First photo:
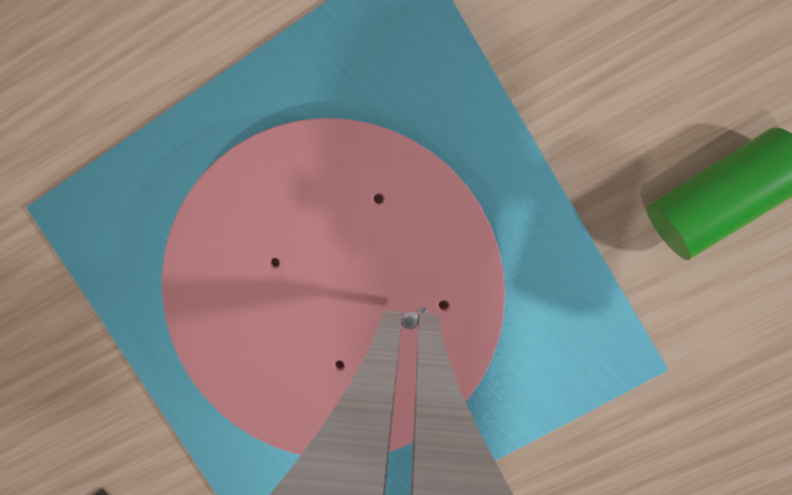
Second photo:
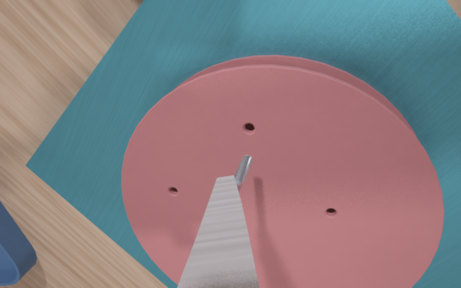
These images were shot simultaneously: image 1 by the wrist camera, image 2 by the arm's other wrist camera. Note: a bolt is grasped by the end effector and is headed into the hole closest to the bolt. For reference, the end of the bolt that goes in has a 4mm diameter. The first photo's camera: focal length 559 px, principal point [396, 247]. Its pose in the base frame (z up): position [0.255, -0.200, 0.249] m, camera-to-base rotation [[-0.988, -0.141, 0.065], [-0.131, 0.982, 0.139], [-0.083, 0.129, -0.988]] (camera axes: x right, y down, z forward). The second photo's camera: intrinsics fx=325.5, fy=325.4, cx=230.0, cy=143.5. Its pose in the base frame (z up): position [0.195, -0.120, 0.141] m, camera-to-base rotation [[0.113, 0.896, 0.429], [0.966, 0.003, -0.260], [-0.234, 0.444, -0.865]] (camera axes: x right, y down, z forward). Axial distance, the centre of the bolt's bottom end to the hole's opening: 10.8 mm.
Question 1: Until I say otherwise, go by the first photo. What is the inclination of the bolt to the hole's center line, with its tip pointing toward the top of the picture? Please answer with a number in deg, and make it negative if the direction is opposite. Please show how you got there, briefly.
Tip at [423, 311]
20 mm back along its center line: [413, 318]
If it were straight, that would be at [421, 324]
The difference has a component of 6.5 px toward the top of the picture
At about 2.72 px/mm, that's 6.5 / 2.72 = 2.4 mm
Its tail end leans asin(2.4 / 20) = 7° that way, so its tip points toward the bottom of the picture
=> -7
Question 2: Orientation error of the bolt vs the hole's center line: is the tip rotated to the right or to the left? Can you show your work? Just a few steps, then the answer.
Tip at [423, 311]
20 mm back along its center line: [413, 318]
If it were straight, that would be at [421, 324]
The difference has a component of 8.0 px to the left
At about 2.79 px/mm, that's 8.0 / 2.79 = 2.9 mm
Its tail end leans asin(2.9 / 20) = 8° that way, so its tip points to the right
=> Right
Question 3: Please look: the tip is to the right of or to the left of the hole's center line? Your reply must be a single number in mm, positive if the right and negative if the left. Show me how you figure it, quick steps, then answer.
Tip at [423, 311], hole at [443, 305]
Gap along the axis ≈ 10.8 mm
Pushed straight in, it lands at [424, 305]
Its miss has a component of 18.9 px to the left
Scale that way ≈ 2.43 px/mm
Offset = 18.9 / 2.43 = 7.8 mm
=> -7.8
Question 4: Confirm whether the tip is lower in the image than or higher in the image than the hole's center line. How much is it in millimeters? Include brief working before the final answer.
Tip at [423, 311], hole at [443, 305]
Gap along the axis ≈ 10.8 mm
Pushed straight in, it lands at [424, 305]
Its miss has a component of 0.4 px toward the top of the picture
Scale that way ≈ 2.38 px/mm
Offset = 0.4 / 2.38 = 0.2 mm
=> Higher, 0.2 mm
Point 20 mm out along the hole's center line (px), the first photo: [443, 318]
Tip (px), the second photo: [247, 158]
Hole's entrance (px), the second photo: [249, 128]
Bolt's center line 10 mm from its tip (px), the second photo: [240, 175]
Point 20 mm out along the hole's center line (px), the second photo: [238, 152]
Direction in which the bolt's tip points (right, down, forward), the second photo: [0.31, -0.58, 0.76]
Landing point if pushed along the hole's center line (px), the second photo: [252, 146]
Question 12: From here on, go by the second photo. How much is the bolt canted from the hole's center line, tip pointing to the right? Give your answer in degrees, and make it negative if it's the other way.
+1
